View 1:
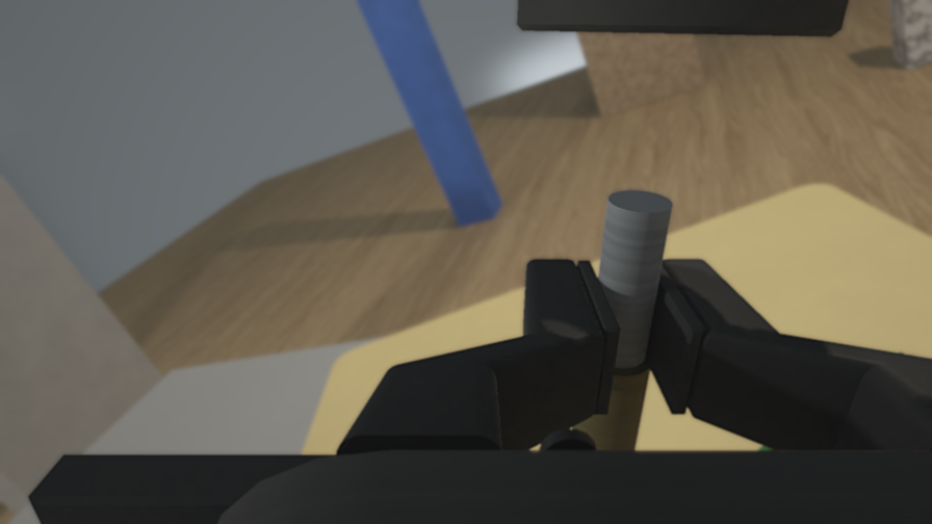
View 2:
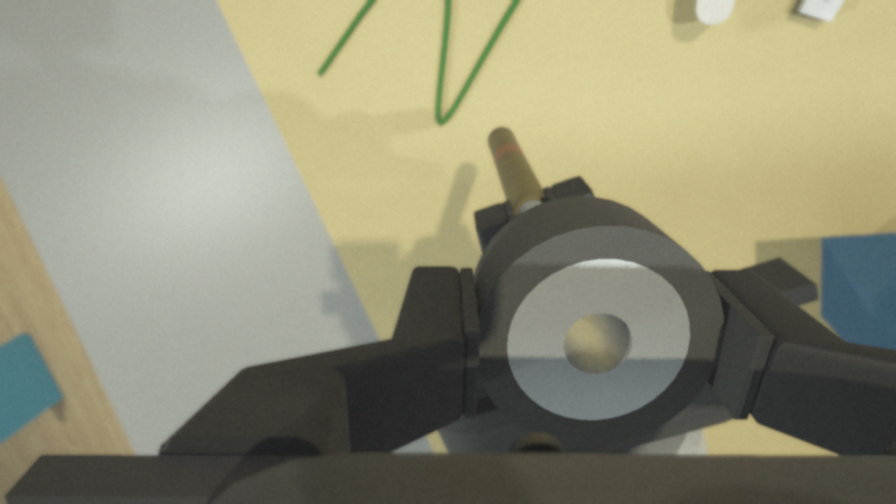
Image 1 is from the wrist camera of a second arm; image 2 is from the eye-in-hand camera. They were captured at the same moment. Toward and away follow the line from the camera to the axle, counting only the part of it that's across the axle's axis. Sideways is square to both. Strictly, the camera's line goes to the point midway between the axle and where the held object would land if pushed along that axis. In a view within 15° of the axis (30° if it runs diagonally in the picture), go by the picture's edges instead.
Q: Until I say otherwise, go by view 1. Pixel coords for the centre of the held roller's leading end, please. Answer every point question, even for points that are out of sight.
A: [665, 33]
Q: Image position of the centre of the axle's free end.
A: [640, 200]
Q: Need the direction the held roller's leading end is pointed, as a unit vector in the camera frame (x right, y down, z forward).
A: [-0.02, 0.92, 0.38]
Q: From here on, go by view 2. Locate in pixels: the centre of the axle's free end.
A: [550, 257]
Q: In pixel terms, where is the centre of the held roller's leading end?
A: [572, 294]
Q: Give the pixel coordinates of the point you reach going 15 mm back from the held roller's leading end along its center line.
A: [591, 331]
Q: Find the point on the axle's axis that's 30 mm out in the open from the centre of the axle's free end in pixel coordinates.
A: [580, 327]
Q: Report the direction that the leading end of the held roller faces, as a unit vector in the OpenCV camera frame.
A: [0.01, -0.34, 0.94]
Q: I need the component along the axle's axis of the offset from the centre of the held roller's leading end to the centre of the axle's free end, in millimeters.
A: 22.8 mm
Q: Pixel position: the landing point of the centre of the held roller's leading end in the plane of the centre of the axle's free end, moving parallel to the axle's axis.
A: [551, 246]
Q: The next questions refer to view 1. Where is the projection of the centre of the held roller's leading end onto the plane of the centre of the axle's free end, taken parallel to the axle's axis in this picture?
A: [641, 194]
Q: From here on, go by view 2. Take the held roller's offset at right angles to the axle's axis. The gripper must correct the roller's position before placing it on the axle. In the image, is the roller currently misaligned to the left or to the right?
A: To the right
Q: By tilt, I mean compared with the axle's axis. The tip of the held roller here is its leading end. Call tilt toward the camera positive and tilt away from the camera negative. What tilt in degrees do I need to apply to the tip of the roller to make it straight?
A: +5°
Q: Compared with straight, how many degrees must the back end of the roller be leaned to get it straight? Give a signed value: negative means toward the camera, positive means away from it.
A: +5°
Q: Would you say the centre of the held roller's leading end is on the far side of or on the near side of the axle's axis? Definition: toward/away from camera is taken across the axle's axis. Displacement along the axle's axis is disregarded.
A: Near side
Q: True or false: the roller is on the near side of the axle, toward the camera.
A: True
